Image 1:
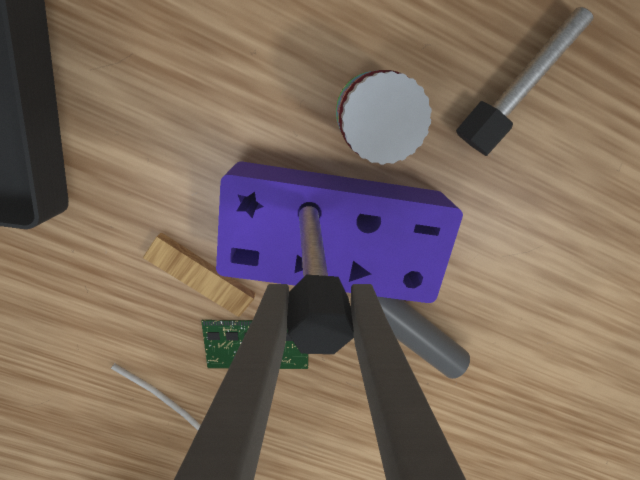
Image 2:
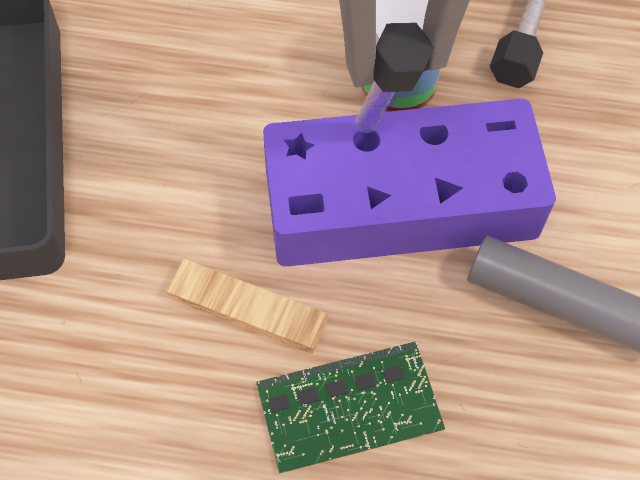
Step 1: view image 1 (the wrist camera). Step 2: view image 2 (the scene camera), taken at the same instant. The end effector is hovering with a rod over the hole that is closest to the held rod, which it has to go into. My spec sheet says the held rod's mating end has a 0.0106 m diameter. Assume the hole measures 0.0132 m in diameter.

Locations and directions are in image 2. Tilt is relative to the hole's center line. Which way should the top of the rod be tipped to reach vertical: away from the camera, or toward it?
away
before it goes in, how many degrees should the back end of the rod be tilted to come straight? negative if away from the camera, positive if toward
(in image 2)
-10°
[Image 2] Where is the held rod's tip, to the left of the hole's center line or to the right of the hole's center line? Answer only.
Left
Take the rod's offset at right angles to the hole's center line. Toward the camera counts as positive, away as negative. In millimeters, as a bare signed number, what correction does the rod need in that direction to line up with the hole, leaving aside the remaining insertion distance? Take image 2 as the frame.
2.7
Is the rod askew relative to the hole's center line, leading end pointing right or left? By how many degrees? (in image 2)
Left, 9°
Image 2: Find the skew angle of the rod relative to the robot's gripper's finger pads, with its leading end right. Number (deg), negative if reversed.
-5
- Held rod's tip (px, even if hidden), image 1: x=308, y=214
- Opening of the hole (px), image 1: x=309, y=213
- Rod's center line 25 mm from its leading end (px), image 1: x=311, y=241
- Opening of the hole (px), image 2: x=366, y=139
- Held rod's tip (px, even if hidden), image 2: x=365, y=123
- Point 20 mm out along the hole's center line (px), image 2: x=368, y=116
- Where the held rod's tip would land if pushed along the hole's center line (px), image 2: x=364, y=135
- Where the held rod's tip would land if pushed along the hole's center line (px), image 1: x=309, y=208
